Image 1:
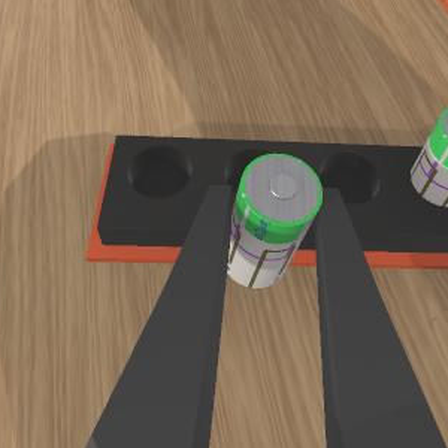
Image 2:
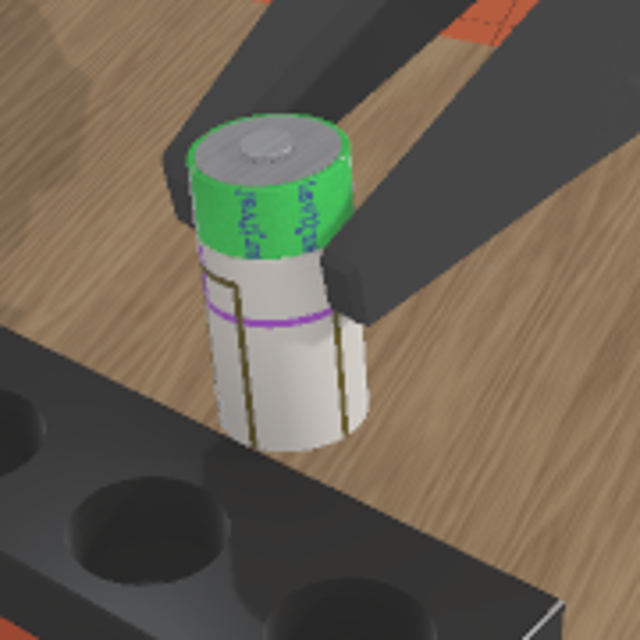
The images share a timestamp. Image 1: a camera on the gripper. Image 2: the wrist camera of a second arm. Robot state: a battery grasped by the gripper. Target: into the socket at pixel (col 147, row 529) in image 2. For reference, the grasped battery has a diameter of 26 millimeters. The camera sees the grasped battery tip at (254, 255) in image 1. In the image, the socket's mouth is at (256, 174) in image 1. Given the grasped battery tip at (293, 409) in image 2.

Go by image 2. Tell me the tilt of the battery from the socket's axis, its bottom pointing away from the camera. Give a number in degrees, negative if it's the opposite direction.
-4
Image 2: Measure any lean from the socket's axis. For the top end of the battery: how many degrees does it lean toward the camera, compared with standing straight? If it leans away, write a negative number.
-4°
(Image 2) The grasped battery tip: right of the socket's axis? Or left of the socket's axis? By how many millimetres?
25 mm right
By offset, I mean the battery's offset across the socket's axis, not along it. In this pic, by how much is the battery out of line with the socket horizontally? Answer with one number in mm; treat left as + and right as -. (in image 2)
-25 mm
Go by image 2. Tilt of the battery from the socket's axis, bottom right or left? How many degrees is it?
4 deg right
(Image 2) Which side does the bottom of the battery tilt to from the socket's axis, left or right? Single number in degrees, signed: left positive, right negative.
-4
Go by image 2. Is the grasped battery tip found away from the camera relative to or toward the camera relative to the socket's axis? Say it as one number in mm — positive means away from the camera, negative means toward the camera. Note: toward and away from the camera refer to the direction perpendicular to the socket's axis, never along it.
+28
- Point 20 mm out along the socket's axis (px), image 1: (259, 146)
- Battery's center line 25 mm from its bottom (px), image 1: (267, 224)
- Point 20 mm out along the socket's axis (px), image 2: (140, 434)
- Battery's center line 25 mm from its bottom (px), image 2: (281, 285)
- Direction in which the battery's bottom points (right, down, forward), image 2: [0.10, 0.80, 0.59]
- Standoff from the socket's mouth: 1 mm
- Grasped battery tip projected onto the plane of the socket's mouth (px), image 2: (293, 415)
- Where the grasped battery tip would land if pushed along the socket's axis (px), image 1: (254, 256)
